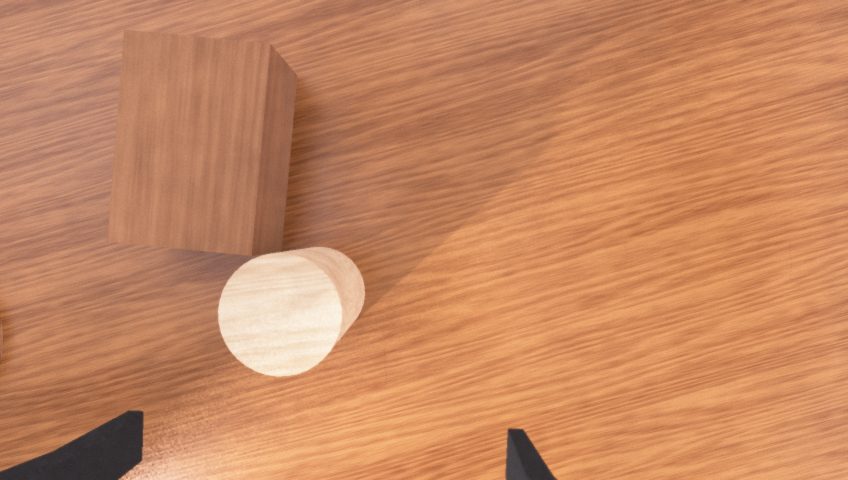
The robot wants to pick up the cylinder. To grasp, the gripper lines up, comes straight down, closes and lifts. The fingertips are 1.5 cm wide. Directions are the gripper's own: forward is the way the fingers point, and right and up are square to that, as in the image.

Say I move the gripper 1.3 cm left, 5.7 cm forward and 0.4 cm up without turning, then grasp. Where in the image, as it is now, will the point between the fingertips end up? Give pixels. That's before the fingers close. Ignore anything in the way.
(327, 365)

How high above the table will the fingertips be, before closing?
1.9 cm

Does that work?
No
